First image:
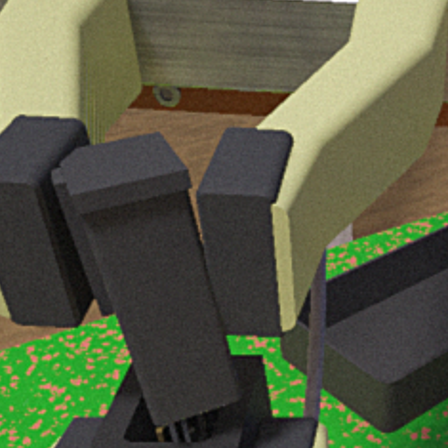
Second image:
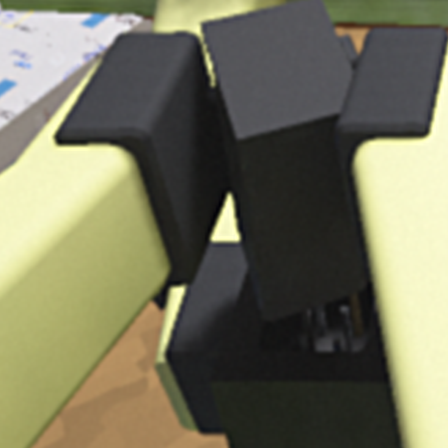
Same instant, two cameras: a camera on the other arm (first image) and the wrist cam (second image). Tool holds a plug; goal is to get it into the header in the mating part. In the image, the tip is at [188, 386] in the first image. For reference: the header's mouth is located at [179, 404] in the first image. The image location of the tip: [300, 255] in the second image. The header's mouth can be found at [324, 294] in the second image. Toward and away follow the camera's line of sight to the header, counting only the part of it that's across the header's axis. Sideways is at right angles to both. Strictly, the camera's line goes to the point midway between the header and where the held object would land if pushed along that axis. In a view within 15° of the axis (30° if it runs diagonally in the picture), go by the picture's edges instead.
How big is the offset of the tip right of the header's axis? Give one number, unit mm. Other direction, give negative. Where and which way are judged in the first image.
1.6

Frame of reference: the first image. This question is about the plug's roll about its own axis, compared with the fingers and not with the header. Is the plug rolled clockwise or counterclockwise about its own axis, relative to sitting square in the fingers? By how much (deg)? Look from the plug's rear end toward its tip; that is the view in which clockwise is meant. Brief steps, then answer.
Across its tip, its midline runs from [145, 399] to [230, 372]
Square in the fingers, that would run from [146, 388] to [230, 383]
So it's rolled about 26° counterclockwise
Answer: 26° counterclockwise

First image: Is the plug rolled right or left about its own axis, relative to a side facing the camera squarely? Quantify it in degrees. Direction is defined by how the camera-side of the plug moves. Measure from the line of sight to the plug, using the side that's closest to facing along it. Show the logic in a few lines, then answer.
Across its tip, its midline runs from [145, 399] to [230, 372]
Square to the camera, that would run from [145, 398] to [230, 374]
So it's rolled about 3° right
Answer: 3° right

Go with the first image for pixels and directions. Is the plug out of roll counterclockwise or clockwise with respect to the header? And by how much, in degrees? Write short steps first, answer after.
Across its tip, its midline runs from [145, 399] to [230, 372]
Matched to the header, that would run from [147, 388] to [230, 383]
So it's rolled about 27° counterclockwise
Answer: 27° counterclockwise

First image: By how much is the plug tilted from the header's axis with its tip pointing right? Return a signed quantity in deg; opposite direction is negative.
2

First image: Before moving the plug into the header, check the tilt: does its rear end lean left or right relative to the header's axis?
Left

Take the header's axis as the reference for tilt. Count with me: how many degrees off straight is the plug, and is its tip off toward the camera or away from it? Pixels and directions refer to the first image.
5 degrees, toward the camera.

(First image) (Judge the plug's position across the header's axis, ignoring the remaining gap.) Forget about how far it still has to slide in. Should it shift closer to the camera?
No
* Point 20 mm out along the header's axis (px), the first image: [145, 274]
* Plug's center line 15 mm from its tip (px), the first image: [156, 282]
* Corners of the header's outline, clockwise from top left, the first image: [152, 370], [232, 370], [210, 441], [120, 441]
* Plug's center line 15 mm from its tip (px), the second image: [291, 165]
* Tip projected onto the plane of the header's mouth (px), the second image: [305, 282]
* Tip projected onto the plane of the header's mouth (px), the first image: [195, 412]
